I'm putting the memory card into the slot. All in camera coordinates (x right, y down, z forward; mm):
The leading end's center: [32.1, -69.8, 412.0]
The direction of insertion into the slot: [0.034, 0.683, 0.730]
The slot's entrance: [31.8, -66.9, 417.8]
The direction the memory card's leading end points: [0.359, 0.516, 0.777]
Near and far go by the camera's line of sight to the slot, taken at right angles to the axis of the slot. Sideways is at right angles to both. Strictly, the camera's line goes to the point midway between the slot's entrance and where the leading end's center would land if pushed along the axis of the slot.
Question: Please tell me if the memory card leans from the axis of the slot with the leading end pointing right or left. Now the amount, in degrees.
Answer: Right, 18 deg
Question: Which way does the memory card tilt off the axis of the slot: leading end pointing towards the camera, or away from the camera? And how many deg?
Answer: Away, 11 deg
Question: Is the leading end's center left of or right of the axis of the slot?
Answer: Right
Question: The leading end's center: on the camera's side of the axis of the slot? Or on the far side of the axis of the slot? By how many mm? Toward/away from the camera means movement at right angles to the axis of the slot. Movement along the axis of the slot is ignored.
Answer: Camera's side, 2 mm
